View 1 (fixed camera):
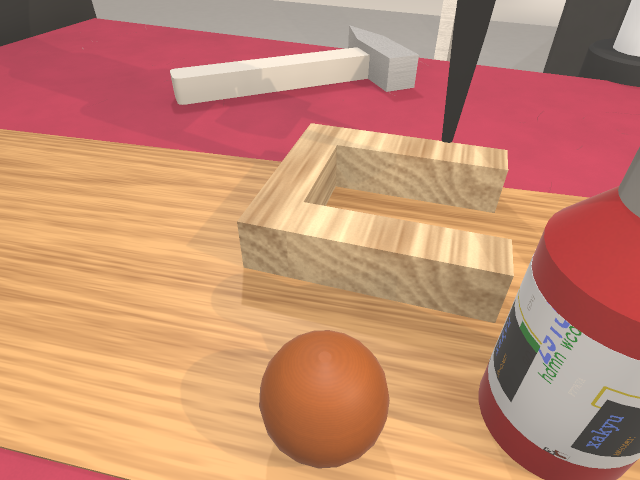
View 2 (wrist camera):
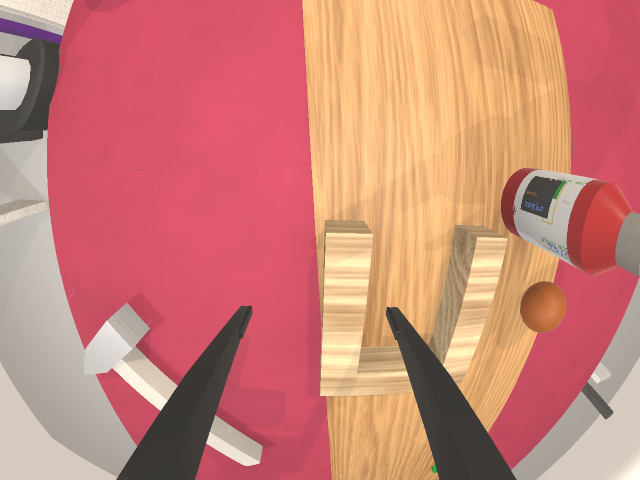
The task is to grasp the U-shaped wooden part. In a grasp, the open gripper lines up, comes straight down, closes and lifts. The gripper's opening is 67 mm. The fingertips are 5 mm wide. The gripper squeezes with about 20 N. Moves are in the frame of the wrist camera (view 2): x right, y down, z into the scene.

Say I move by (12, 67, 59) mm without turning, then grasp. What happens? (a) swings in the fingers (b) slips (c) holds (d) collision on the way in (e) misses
d

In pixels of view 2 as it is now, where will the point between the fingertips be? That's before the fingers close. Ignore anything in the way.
(334, 373)

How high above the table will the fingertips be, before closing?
8 mm

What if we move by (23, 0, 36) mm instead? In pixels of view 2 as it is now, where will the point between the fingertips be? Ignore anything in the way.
(356, 296)

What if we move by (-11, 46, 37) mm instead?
(303, 362)
